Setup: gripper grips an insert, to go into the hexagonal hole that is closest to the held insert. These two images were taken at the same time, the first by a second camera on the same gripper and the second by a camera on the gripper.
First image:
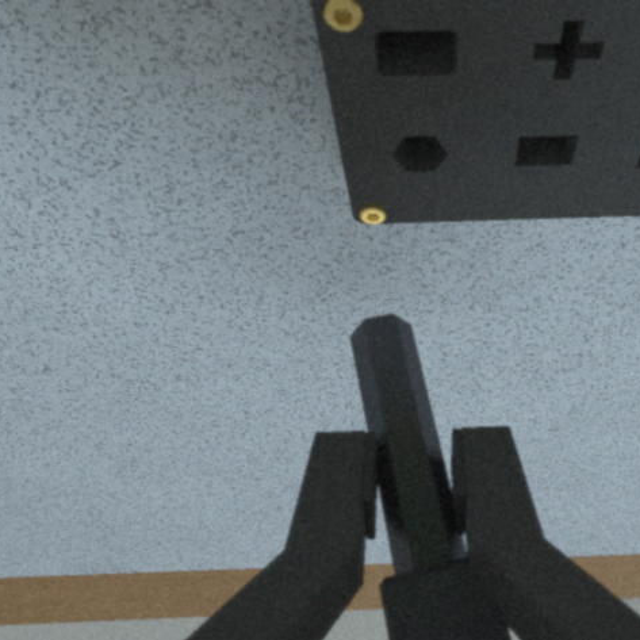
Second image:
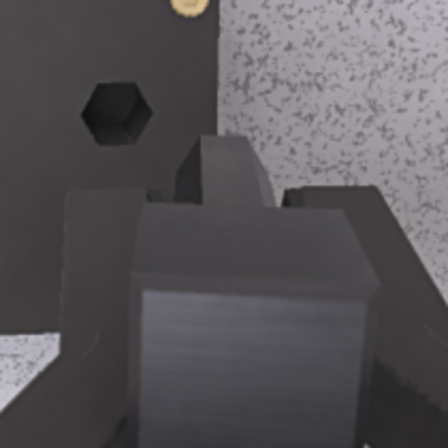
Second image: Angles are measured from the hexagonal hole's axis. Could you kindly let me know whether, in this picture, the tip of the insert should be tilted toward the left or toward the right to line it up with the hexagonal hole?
The tip should be tilted toward the left.

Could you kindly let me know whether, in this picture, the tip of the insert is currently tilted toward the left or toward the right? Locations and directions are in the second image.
The tip is tilted toward the right.

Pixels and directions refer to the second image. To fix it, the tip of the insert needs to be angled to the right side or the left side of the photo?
It needs to be angled to the left side.

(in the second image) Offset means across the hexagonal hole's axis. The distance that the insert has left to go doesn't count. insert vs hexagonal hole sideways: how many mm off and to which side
9.2 mm, right

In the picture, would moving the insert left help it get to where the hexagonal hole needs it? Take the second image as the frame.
Yes
